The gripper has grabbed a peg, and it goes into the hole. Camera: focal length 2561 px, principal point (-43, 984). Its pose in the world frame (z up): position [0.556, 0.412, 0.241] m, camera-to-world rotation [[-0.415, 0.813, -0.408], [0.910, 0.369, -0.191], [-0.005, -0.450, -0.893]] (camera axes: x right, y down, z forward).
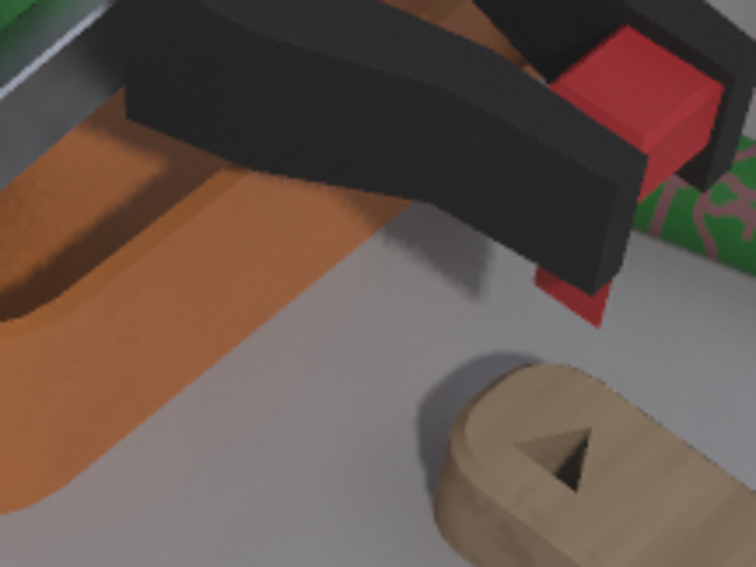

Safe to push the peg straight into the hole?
No. Swing the peg's tail end 2° right, pivoting on its leading end. Move the peg 3 mm right and 4 mm toward the camera. Then push it straight in.

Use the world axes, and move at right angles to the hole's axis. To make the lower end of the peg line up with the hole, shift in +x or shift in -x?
+x

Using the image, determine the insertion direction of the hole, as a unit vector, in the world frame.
[0.00, 0.00, -1.00]

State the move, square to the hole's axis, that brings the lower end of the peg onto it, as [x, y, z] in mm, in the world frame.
[3.3, 3.2, 0.0]
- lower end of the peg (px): (581, 293)
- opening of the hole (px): (559, 454)
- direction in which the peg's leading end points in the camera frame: [0.04, 0.45, 0.89]
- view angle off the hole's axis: 40°
